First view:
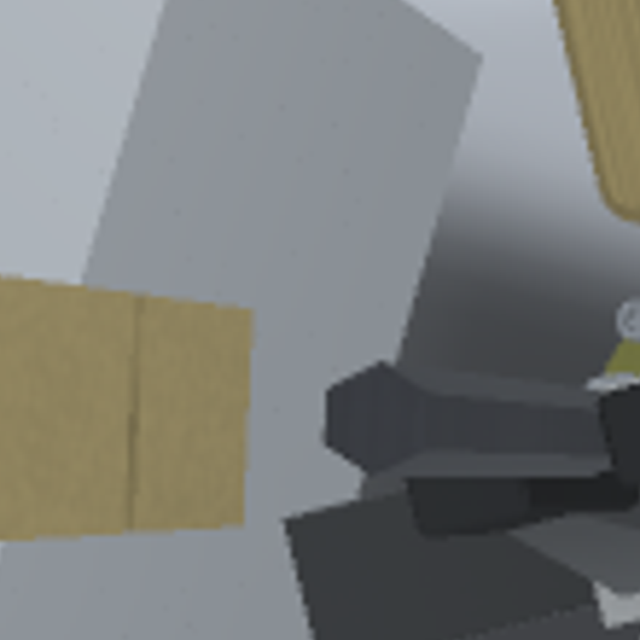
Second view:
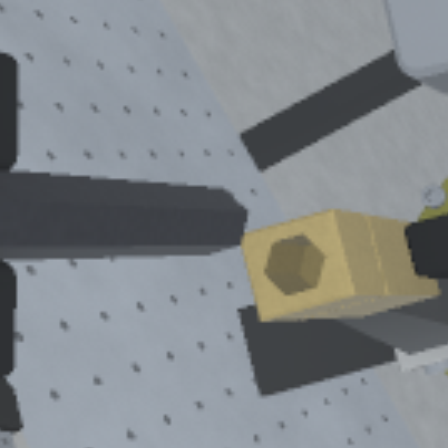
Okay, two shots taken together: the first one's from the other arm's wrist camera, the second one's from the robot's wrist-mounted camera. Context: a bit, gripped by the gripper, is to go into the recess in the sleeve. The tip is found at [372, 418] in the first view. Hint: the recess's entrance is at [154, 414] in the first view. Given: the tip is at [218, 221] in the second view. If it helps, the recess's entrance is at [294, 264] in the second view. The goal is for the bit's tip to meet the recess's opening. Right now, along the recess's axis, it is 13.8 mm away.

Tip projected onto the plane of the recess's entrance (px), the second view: [287, 229]
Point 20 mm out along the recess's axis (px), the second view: [189, 259]
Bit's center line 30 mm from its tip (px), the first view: [562, 431]
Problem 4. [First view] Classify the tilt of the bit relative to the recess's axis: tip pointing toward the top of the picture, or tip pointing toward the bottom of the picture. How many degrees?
Up, 0.7 degrees
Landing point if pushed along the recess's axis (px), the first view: [232, 413]
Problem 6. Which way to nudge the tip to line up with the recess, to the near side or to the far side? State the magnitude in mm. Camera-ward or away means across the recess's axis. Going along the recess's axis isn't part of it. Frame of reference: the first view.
Far side, 3.9 mm
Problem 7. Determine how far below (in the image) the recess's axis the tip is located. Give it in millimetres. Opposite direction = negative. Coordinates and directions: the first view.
-0.2
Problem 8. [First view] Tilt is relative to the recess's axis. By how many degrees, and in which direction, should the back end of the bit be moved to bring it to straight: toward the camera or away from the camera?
2.8°, toward the camera
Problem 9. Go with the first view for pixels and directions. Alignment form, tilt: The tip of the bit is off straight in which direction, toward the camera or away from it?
The tip is off straight by 2.8° toward the camera.
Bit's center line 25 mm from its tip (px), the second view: [33, 216]
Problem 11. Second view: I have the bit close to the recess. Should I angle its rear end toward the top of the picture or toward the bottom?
Top
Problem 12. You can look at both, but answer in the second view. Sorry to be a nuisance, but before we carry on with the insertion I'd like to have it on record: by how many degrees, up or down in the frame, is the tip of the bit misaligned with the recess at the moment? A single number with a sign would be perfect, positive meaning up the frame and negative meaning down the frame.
+2.9°
